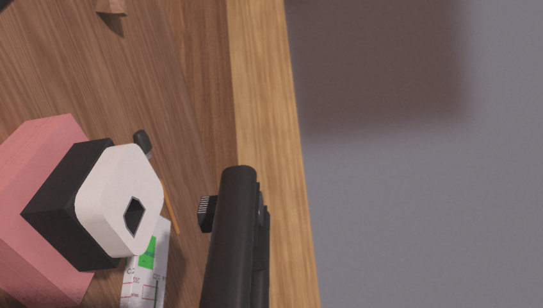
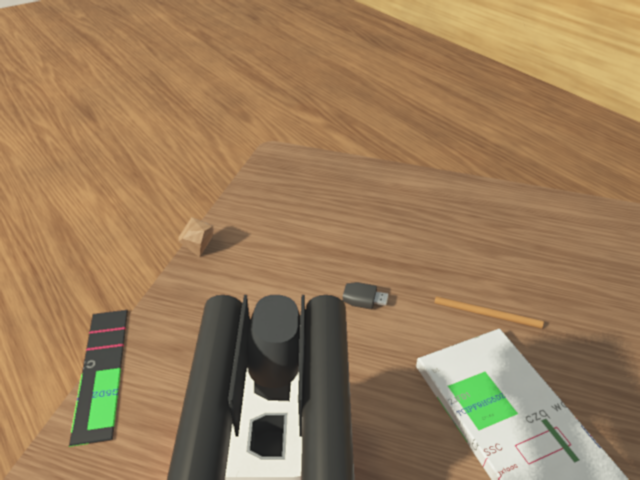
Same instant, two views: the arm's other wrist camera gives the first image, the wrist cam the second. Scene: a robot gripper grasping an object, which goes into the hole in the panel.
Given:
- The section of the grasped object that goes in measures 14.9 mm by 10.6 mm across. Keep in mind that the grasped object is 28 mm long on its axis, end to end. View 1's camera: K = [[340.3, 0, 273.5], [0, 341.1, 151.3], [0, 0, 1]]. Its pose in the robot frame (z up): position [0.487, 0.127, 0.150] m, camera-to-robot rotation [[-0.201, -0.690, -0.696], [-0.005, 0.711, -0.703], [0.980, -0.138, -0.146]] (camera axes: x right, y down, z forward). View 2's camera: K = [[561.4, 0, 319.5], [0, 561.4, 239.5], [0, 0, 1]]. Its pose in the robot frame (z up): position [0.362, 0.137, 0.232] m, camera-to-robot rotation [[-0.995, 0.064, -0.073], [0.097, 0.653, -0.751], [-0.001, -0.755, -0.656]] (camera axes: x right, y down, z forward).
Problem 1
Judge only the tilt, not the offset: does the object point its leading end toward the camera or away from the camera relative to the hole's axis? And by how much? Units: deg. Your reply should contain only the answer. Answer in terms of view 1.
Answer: toward, 4 degrees
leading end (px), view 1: [201, 212]
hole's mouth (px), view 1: [133, 214]
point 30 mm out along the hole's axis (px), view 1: [195, 207]
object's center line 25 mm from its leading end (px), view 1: [255, 209]
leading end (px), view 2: [273, 379]
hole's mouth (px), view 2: [267, 435]
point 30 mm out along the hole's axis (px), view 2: [260, 382]
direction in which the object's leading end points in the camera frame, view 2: [-0.08, 0.76, 0.65]
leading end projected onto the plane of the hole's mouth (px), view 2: [278, 436]
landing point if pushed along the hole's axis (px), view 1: [137, 220]
